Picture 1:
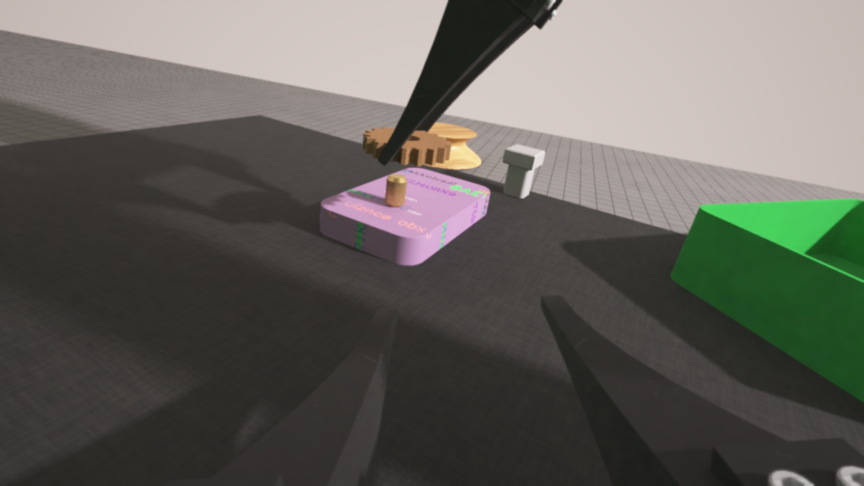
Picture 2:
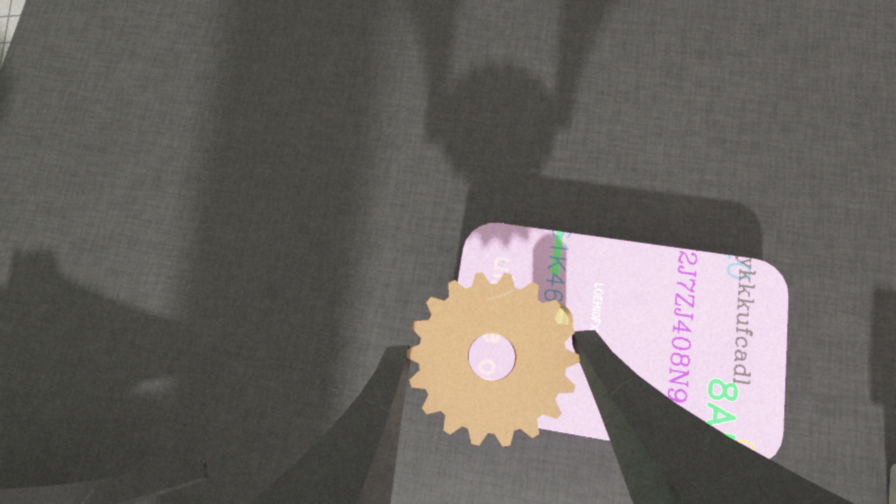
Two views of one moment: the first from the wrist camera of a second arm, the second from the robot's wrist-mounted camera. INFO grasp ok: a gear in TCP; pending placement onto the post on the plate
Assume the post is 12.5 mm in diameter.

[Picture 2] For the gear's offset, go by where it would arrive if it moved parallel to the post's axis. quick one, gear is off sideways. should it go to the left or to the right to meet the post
to the right

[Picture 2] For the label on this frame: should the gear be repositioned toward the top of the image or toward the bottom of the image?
Top

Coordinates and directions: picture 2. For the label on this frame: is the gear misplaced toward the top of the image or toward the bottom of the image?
Bottom
